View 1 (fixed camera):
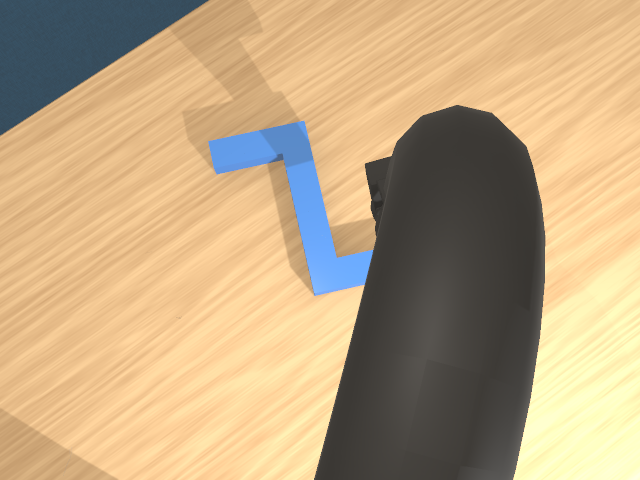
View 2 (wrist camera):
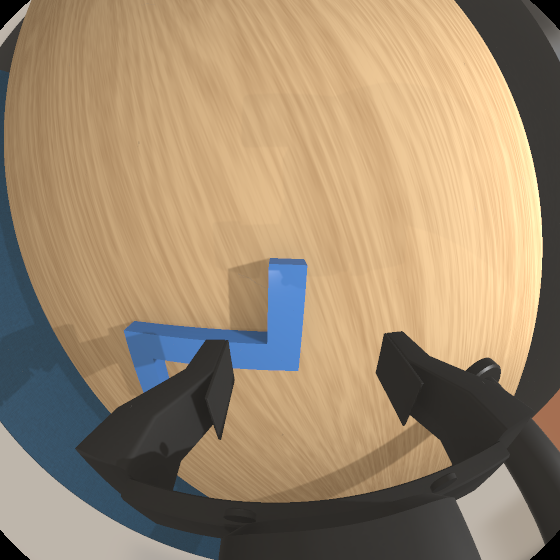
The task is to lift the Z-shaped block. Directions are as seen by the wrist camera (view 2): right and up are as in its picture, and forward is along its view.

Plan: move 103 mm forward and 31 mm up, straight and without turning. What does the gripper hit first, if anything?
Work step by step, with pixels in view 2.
Path of the gripper's tip: [308, 360] to [293, 280]
Height above the table: 96 mm to -12 mm
After 97 mm, a finger hits the table at [334, 271].
Answer: The table

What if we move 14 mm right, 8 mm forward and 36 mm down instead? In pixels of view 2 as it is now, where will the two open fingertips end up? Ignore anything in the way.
[268, 423] and [390, 411]

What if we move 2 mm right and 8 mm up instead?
[236, 342] and [385, 335]
